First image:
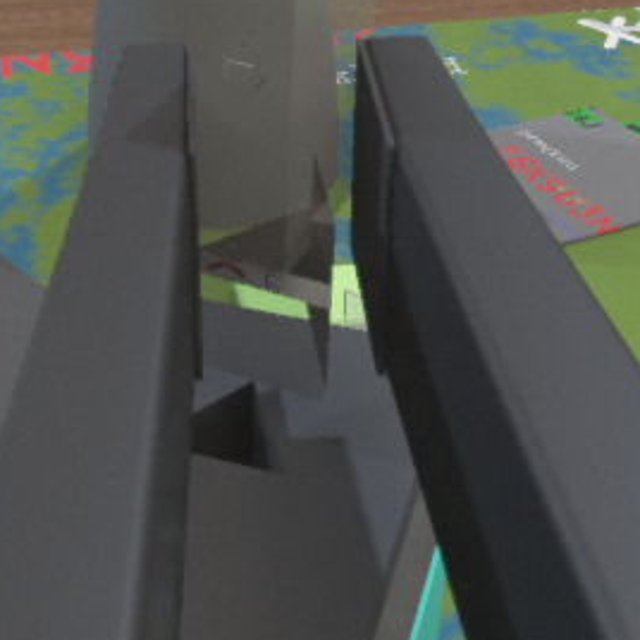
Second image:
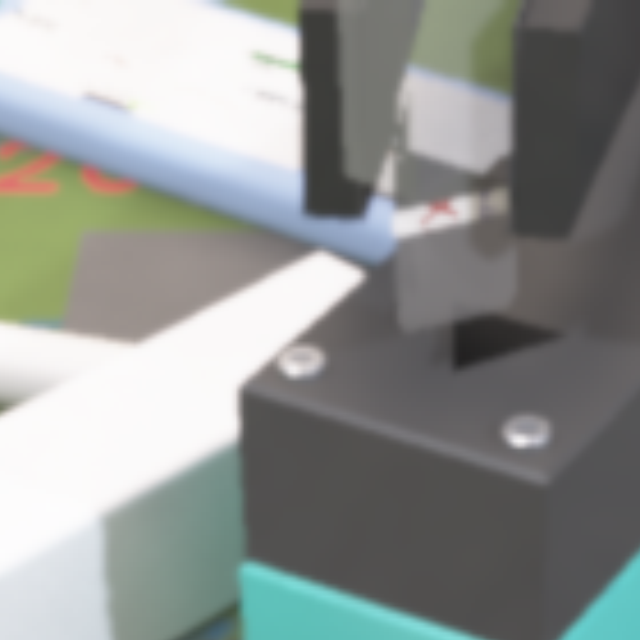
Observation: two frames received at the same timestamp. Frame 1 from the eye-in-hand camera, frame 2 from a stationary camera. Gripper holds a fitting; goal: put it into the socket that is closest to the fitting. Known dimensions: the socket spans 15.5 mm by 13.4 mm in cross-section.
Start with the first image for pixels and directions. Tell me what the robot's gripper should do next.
Turn the fitting 6.5° counterclockwise, as seen from its tail end. Move the fitting 4.9 mm left and 4.2 mm toward the camera. Then guide it straight in.
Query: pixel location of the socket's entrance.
(227, 430)
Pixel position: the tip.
(274, 363)
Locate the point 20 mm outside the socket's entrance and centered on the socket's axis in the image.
(227, 271)
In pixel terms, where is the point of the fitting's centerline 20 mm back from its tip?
(281, 200)
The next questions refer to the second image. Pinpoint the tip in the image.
(442, 305)
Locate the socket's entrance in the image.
(492, 336)
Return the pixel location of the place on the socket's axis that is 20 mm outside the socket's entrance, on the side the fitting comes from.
(494, 172)
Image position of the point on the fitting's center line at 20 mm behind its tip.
(439, 136)
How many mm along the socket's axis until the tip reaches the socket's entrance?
5.7 mm
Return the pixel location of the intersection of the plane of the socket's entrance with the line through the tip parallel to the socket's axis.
(442, 350)
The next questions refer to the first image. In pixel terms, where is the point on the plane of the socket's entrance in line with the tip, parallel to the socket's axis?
(273, 406)
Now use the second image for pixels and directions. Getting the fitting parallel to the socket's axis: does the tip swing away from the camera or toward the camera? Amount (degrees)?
0.4° away
